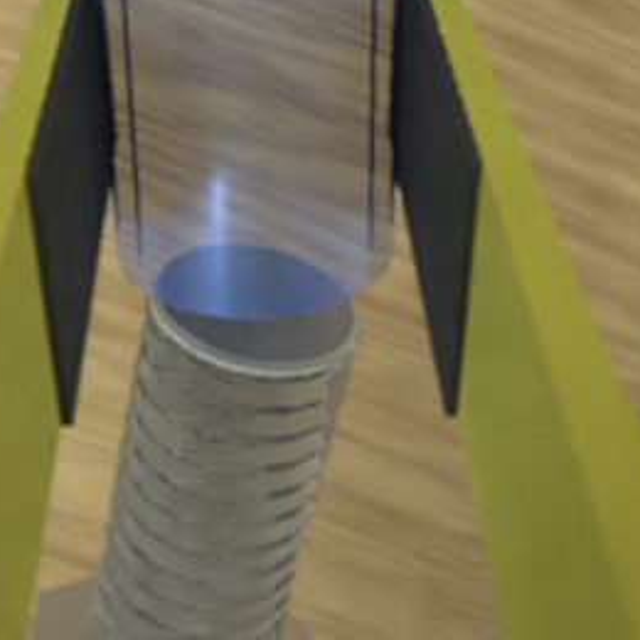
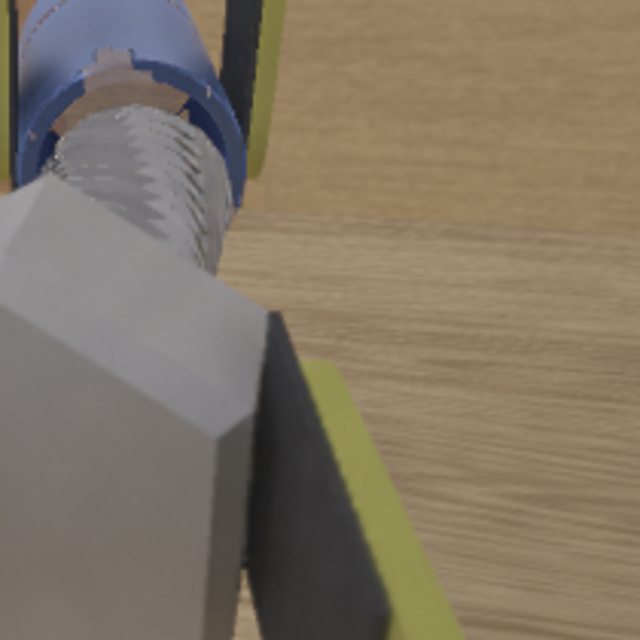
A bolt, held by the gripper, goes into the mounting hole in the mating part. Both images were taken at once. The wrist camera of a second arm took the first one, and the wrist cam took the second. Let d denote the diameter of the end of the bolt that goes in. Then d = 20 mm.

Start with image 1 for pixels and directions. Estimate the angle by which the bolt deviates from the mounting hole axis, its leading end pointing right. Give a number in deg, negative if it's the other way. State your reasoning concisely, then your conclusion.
Leading end at (256, 298)
30 mm back along its center line: (201, 550)
If it were straight, that would be at (262, 551)
The difference has a component of 61.6 px left
At about 10.0 px/mm, that's 61.6 / 10.0 = 6.2 mm
Its rear end leans asin(6.2 / 30) = 12° that way, so its leading end points right
Answer: +12

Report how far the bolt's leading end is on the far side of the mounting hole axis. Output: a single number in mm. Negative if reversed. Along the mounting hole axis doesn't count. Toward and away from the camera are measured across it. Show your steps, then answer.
Image 1: leading end at (256, 298), mounting hole at (255, 239)
Image 2: leading end at (136, 196), mounting hole at (132, 176)
Let g be the gap along the axis, d the offset away from image 1's camera, and s the offset to the right in image 1
s ≈ 0.0 mm
In image 1 it looks 5.3 mm out along the axis: 0.85 g - 0.52 d = 5.3
In image 2 it looks 2.1 mm out along the axis: 0.33 g + 0.92 d + 0.21 s = 2.1
Solving: g = 6.3 mm, d = 0.0 mm
Answer: 0.0

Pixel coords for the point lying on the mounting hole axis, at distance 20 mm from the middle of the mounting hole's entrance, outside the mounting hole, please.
(259, 421)

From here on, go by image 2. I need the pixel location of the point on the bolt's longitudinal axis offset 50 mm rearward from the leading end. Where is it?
(43, 418)

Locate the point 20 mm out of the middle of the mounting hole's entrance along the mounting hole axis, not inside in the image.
(146, 246)

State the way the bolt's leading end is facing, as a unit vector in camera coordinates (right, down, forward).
[0.21, -0.50, 0.84]

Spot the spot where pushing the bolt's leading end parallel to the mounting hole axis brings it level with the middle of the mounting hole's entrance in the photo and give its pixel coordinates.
(132, 176)

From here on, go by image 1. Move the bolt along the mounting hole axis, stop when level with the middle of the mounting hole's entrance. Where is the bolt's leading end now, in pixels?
(255, 239)
